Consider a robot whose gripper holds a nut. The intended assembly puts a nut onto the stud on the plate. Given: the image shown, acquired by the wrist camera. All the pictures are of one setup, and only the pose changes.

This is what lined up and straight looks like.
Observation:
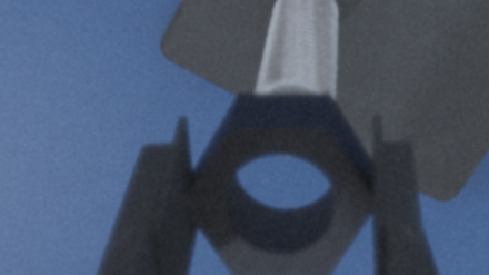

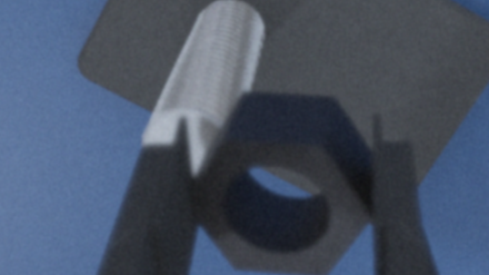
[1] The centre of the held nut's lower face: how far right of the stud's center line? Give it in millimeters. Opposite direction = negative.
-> 10.8
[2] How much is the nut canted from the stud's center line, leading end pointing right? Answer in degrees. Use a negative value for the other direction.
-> 5
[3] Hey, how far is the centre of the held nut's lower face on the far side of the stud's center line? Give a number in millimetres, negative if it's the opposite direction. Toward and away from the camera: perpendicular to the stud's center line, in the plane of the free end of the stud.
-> -3.2
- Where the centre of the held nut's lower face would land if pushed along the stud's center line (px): (293, 147)
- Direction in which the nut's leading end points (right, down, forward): [0.12, -0.46, 0.88]

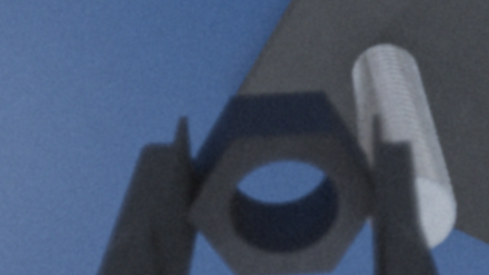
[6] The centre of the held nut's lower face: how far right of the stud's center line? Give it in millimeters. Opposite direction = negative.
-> -13.7
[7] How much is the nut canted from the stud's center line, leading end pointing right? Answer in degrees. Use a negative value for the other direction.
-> -5
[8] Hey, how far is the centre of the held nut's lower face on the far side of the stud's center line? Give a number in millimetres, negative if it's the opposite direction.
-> -9.6
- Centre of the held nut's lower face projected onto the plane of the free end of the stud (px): (279, 149)
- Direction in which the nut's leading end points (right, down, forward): [-0.14, -0.39, 0.91]

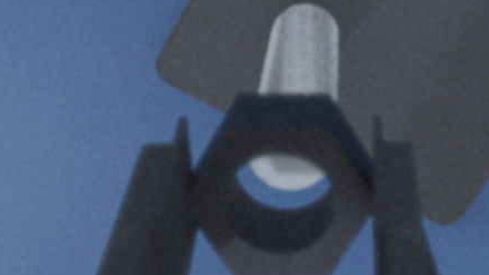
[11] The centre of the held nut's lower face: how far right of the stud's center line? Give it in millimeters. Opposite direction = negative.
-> -0.3
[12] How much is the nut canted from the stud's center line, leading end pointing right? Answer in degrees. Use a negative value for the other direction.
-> 0
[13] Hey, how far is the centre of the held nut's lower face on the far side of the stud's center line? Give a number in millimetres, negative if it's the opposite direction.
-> -1.7
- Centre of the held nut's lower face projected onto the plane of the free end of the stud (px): (289, 138)
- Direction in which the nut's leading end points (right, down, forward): [-0.01, -0.30, 0.95]

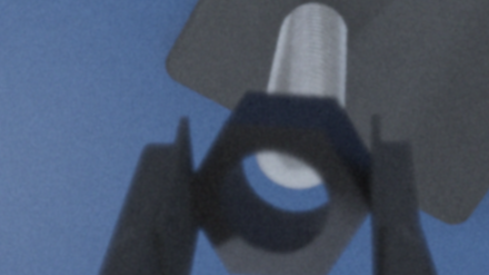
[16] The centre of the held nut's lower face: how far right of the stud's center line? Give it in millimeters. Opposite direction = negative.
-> -0.3
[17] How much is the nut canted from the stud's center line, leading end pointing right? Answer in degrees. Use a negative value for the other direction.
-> 8
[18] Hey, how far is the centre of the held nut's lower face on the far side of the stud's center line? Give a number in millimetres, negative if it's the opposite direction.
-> -1.7
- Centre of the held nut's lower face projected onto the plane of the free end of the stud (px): (297, 136)
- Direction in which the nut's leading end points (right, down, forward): [0.14, -0.27, 0.95]

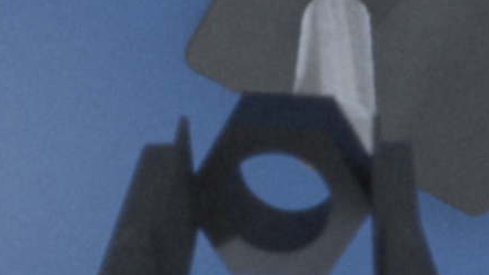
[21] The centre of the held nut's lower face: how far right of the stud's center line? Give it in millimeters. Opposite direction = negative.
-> -4.1
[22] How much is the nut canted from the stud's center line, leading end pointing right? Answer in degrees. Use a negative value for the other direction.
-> 6
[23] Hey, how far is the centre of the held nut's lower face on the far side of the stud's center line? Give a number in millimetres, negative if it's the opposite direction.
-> 1.0
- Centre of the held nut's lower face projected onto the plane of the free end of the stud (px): (293, 143)
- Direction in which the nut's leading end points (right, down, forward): [0.09, -0.28, 0.96]

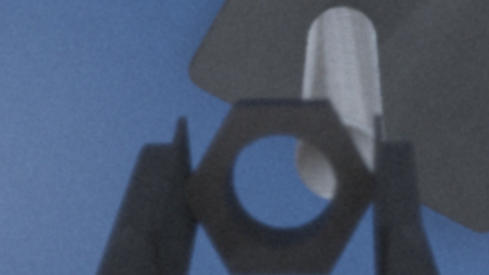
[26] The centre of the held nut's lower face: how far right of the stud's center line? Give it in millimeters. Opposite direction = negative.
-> -5.6
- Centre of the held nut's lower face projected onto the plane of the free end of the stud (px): (287, 161)
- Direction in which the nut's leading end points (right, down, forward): [-0.03, 0.02, 1.00]

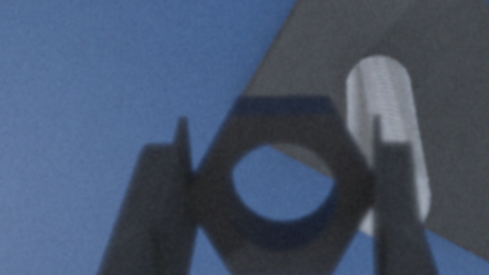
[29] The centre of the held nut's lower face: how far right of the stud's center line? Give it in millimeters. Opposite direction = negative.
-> -11.4
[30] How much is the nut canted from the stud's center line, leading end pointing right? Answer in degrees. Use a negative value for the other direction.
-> -2
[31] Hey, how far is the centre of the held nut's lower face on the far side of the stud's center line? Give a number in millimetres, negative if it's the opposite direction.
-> -8.2
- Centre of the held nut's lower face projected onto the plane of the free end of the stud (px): (289, 135)
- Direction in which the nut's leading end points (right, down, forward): [-0.05, -0.11, 0.99]
